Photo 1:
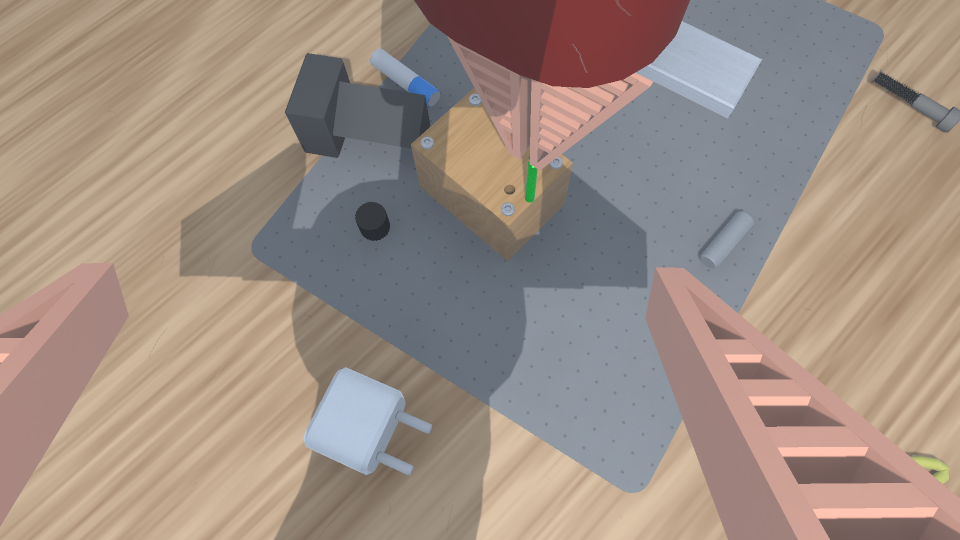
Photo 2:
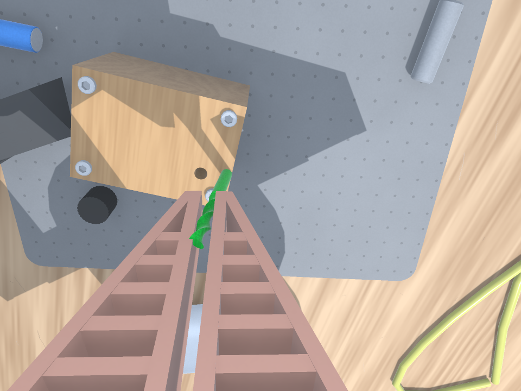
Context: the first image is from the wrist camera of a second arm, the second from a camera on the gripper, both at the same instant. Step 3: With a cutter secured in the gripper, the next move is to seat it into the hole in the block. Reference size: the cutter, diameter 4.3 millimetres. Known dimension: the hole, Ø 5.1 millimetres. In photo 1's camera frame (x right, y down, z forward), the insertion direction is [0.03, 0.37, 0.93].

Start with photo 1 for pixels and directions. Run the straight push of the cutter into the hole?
No. Swing the cutter's tail end 7 degrees toward the camera, pivoting on its leading end. Move the cutter 9.2 mm left and 4.4 mm away from the camera. Then slide it straight in.
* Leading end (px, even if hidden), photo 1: [529, 199]
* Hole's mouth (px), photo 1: [509, 189]
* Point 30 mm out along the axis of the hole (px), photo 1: [510, 154]
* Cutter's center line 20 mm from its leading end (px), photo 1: [532, 172]
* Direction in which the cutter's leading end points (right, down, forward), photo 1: [0.01, 0.48, 0.88]
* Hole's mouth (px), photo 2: [200, 173]
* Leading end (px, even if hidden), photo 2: [226, 174]
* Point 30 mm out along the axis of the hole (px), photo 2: [187, 210]
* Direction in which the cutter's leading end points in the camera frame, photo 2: [0.05, -0.34, 0.94]
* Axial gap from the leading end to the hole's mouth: 0.4 mm
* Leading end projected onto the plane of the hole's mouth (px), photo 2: [226, 173]
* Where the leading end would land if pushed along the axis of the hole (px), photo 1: [529, 199]
